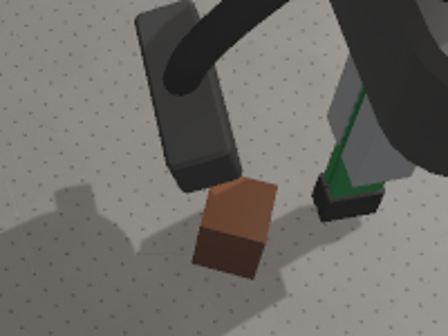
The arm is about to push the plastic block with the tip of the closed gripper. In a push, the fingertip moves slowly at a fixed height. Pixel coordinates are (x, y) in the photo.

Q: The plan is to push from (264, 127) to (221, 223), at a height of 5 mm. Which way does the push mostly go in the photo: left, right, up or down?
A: down

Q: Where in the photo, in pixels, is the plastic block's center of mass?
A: (234, 225)

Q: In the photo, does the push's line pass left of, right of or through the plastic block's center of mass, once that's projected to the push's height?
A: Left of it

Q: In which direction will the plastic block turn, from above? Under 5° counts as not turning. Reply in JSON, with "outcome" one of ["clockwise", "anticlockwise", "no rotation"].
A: {"outcome": "anticlockwise"}
